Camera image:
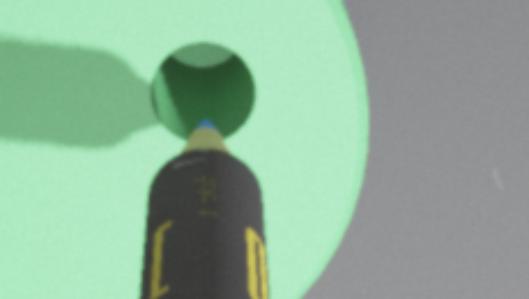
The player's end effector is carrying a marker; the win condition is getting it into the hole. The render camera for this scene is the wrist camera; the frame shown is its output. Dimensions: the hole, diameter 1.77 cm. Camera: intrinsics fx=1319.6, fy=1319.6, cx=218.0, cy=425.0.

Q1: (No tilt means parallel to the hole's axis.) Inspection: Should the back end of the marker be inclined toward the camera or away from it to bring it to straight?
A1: The back end should be inclined 2° toward the camera.
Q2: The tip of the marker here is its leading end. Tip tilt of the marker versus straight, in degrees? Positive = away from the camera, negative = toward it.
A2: -2°
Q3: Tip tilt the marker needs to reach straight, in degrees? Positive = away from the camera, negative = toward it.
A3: +2°
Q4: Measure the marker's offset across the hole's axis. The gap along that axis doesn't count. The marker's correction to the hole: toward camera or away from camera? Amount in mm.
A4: Toward camera, 3.4 mm.
